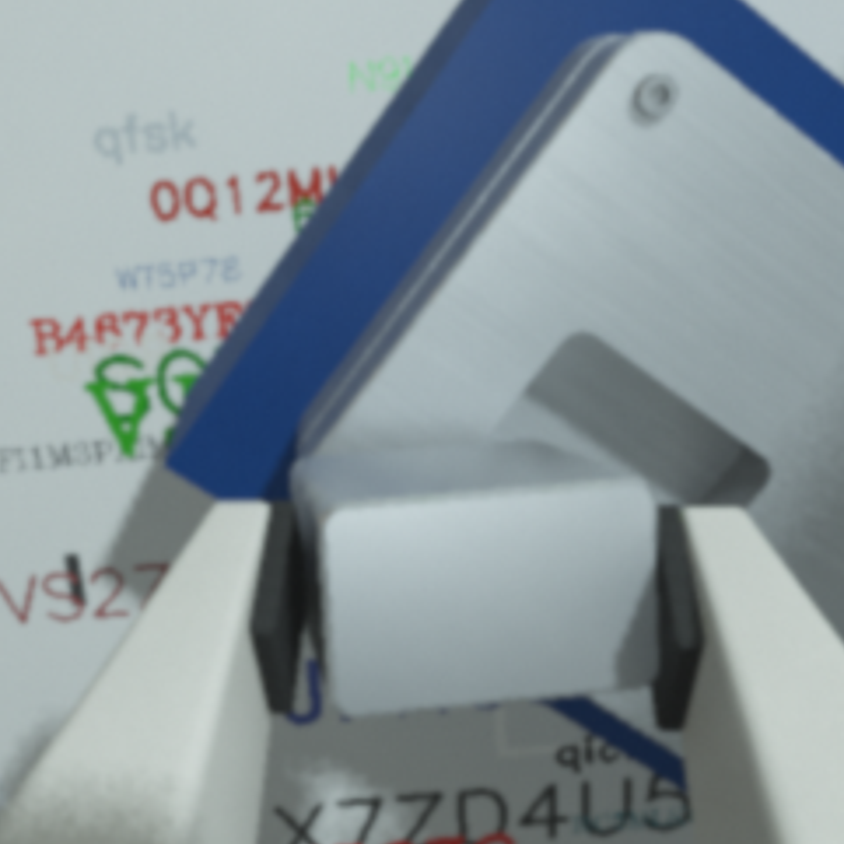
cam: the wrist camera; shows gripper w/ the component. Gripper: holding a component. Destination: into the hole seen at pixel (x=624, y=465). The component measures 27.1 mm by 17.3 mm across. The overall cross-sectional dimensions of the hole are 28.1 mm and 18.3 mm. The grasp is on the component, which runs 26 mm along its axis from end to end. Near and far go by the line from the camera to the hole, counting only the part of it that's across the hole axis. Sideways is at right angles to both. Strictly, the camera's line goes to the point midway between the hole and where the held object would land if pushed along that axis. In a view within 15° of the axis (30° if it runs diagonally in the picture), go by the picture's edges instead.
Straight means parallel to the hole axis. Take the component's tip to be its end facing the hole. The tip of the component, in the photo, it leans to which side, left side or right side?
left
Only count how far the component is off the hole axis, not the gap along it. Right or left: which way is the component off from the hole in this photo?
It's off to the left.
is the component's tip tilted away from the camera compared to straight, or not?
yes
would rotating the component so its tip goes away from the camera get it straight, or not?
no
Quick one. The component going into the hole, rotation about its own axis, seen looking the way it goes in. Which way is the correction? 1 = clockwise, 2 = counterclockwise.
1
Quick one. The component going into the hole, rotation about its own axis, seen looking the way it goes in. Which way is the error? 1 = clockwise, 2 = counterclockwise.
2
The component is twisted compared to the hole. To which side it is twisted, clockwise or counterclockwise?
Counterclockwise
